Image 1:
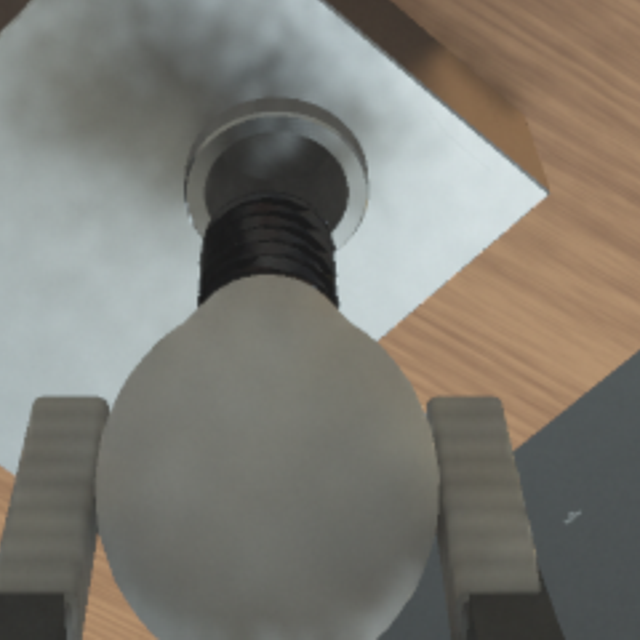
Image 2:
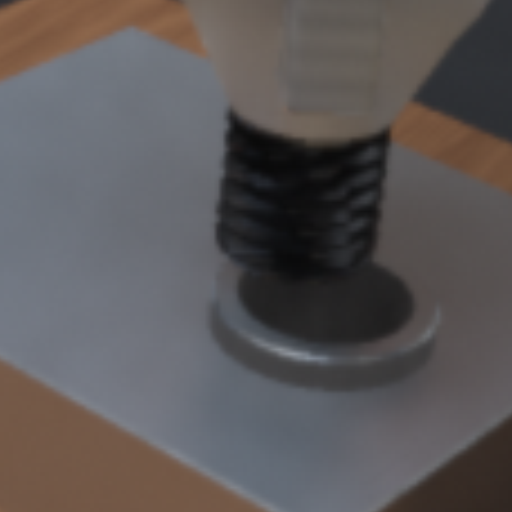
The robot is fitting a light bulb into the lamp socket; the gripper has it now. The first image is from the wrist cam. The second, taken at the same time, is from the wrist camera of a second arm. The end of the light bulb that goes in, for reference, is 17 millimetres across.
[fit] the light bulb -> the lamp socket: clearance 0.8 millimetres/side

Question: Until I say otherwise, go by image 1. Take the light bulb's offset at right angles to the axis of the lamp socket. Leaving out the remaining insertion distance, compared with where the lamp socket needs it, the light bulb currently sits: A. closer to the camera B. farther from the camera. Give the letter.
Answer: B
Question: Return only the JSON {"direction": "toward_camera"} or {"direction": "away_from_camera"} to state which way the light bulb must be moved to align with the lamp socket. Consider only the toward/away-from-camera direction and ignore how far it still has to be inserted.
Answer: {"direction": "toward_camera"}
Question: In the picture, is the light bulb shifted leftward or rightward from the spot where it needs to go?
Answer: It's shifted leftward.
